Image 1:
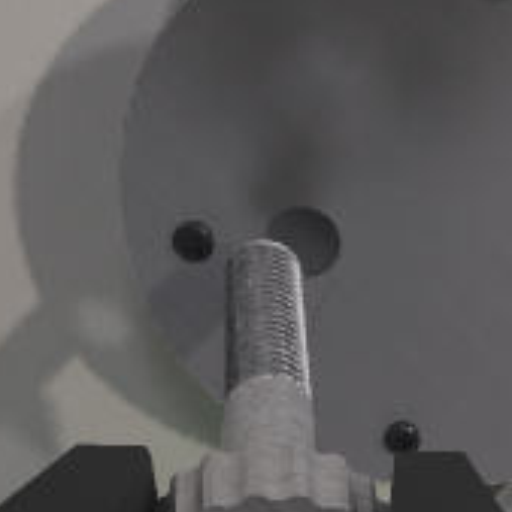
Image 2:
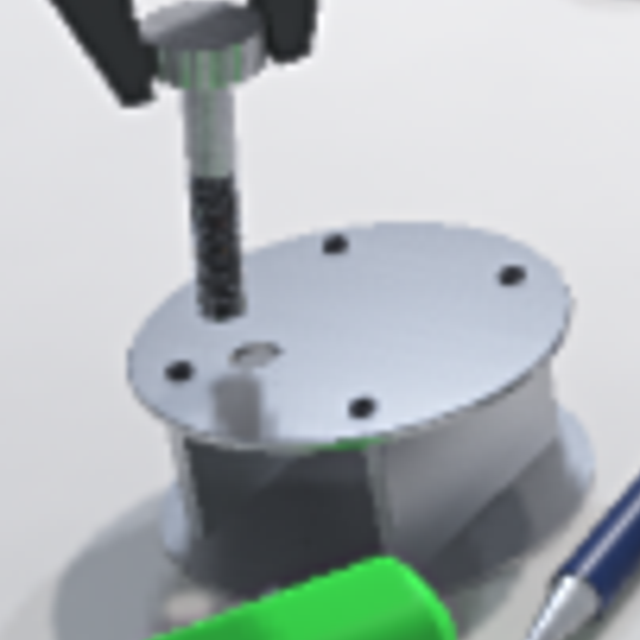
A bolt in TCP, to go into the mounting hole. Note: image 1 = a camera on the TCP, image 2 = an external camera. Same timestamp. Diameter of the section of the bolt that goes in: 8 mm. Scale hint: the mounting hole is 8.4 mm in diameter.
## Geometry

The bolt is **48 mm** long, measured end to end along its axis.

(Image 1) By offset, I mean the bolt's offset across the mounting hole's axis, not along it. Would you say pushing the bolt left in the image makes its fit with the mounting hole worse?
Yes

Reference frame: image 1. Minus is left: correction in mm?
3 mm

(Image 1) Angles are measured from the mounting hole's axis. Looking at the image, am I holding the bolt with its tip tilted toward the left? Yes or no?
Yes

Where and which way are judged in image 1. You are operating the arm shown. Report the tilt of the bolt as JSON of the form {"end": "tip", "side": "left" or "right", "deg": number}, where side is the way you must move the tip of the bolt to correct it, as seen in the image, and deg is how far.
{"end": "tip", "side": "right", "deg": 6}
